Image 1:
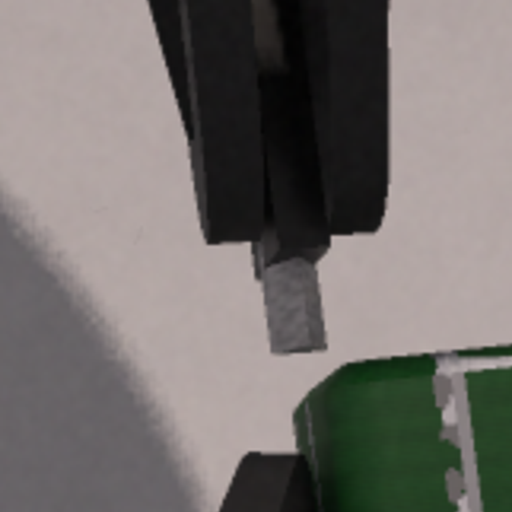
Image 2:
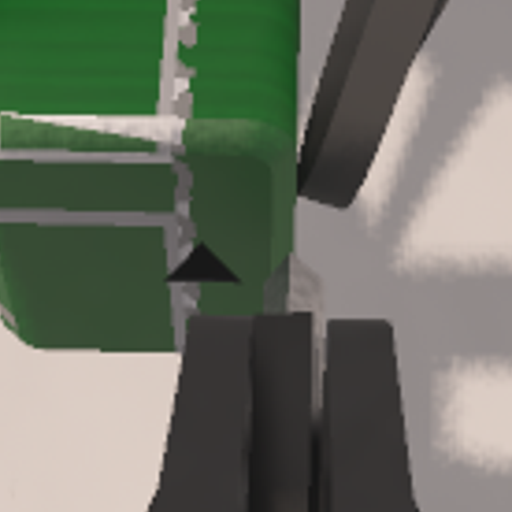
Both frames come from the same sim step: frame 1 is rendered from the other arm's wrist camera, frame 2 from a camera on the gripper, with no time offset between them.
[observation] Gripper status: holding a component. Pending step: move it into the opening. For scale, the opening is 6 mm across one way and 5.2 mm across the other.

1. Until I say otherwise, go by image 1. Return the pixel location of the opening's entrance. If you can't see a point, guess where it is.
(386, 373)

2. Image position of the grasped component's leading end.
(303, 350)

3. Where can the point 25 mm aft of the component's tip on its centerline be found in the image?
(264, 56)

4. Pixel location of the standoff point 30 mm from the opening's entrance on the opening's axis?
(341, 31)

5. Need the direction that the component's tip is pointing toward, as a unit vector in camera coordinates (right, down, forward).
[0.13, 0.99, -0.02]

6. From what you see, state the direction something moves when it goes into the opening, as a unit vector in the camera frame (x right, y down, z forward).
[0.13, 0.99, 0.02]

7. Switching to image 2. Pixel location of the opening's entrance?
(203, 268)

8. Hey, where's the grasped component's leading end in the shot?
(292, 270)

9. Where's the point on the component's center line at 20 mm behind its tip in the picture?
(285, 503)

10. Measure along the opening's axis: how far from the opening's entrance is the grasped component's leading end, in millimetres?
2 mm

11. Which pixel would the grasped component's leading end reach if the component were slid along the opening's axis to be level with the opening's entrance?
(293, 246)

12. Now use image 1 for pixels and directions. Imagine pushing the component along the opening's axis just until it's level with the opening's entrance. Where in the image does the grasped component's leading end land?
(306, 378)

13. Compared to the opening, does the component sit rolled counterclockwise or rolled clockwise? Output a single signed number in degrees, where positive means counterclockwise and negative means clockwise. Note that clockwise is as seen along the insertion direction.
+5.9

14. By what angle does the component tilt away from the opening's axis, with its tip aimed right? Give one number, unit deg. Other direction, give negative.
-0.1

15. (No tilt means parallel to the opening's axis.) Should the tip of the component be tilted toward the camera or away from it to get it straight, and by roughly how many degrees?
Away from the camera, 2.6°

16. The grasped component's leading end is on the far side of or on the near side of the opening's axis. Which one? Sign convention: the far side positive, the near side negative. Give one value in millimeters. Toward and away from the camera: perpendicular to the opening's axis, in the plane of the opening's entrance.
-4

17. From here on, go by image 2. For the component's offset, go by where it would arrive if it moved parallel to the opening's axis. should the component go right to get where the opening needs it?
no
